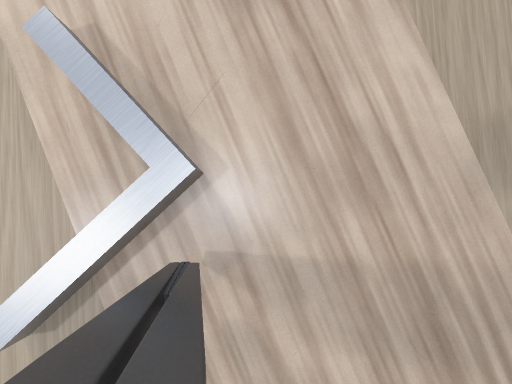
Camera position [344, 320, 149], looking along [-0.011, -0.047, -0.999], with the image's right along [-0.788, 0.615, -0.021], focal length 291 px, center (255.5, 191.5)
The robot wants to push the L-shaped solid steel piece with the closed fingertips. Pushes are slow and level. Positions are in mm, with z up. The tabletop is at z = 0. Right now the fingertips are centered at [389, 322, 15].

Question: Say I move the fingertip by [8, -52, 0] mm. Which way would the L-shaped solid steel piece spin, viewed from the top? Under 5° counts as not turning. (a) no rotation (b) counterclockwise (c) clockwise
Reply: a
